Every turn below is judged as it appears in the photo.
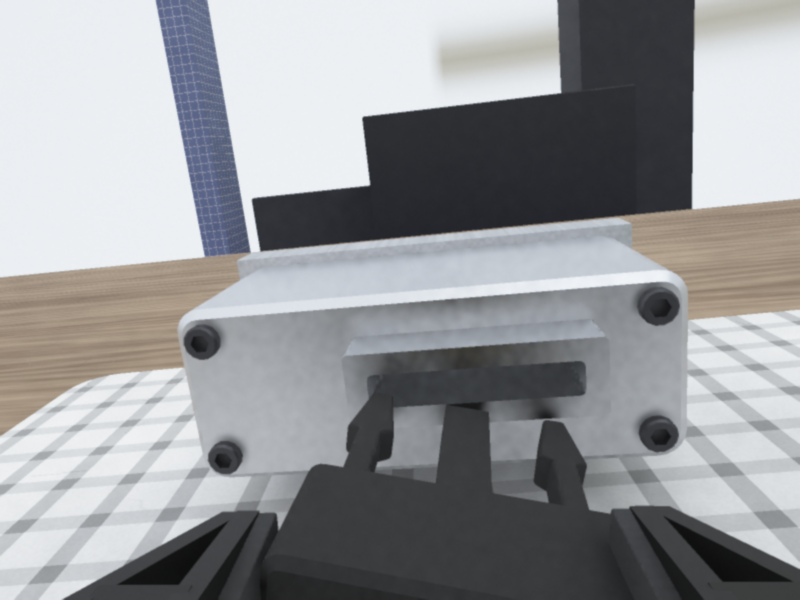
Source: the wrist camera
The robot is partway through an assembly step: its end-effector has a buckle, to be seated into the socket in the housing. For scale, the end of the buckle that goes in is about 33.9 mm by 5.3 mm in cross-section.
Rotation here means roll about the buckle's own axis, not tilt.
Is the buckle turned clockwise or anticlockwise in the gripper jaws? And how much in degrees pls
clockwise, 9°
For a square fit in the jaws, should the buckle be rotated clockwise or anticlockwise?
anticlockwise
